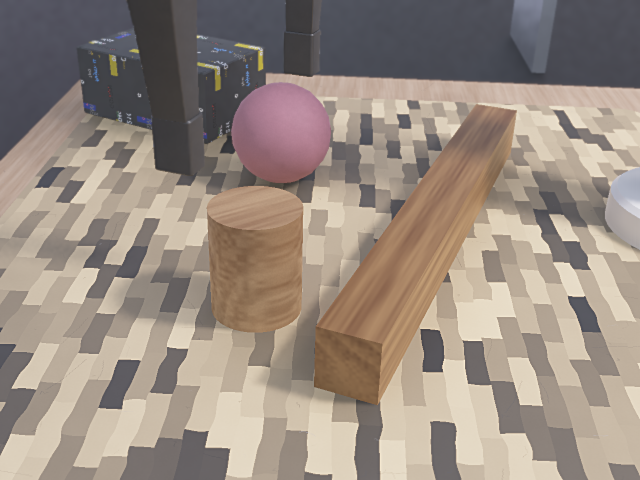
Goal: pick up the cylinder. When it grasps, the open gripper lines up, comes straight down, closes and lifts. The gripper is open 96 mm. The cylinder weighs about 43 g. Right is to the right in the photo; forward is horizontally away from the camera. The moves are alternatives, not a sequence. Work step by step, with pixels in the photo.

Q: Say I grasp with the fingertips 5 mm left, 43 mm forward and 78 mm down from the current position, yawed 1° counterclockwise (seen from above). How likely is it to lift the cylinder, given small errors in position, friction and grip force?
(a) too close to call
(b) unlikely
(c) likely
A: Open fingertips: (202, 293) and (285, 197)
Their height above the table: 28 mm
Way in: clear.
The fingers overlap it by 24 mm from their tips.
Width at the pads: 40 mm
Once gripped, the pads press on it about 10° from head-on.
Weight: about 43 g
Center of mass: (256, 258), 8 mm horizontally from the middle of where it's gripped
The pads can hold that.
Answer: c

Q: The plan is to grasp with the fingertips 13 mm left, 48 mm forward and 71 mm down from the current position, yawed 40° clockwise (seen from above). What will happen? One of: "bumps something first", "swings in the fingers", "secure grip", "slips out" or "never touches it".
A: Open fingertips: (131, 243) and (321, 198)
Their height above the table: 36 mm
Way in: clear.
The fingers overlap it by 16 mm from their tips.
They meet a corner or a slope.
That's too steep for friction to hold.
Answer: slips out

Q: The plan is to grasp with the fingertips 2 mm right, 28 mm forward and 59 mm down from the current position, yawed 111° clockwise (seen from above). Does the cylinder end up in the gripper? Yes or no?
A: Open fingertips: (186, 185) and (346, 256)
Their height above the table: 47 mm
Way in: clear.
The fingers overlap it by 5 mm from their tips.
Width at the pads: 41 mm
Once gripped, the pads press on it head-on.
Weight: about 43 g
Center of mass: (256, 258), 0 mm horizontally from the middle of where it's gripped
The pads can hold that.
Answer: Yes

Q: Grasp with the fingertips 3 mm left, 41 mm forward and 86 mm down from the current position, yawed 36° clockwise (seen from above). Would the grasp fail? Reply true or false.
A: Open fingertips: (156, 286) and (336, 230)
Their height above the table: 21 mm
Way in: clear.
The fingers overlap it by 31 mm from their tips.
Width at the pads: 40 mm
Once gripped, the pads press on it about 15° from head-on.
Weight: about 43 g
Center of mass: (256, 258), 10 mm horizontally from the middle of where it's gripped
The pads can hold that.
Answer: false

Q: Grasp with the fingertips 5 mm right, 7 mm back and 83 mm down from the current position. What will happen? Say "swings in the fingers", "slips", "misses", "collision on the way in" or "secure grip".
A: Open fingertips: (210, 380) and (304, 256)
Their height above the table: 23 mm
Way in: a finger hits the cylinder at (293, 197).
Answer: collision on the way in

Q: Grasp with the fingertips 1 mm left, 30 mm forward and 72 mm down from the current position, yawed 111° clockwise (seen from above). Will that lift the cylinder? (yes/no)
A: Open fingertips: (183, 208) and (338, 282)
Their height above the table: 34 mm
Way in: clear.
The fingers overlap it by 18 mm from their tips.
Width at the pads: 41 mm
Once gripped, the pads press on it head-on.
Weight: about 43 g
Center of mass: (256, 258), 0 mm horizontally from the middle of where it's gripped
The pads can hold that.
Answer: yes
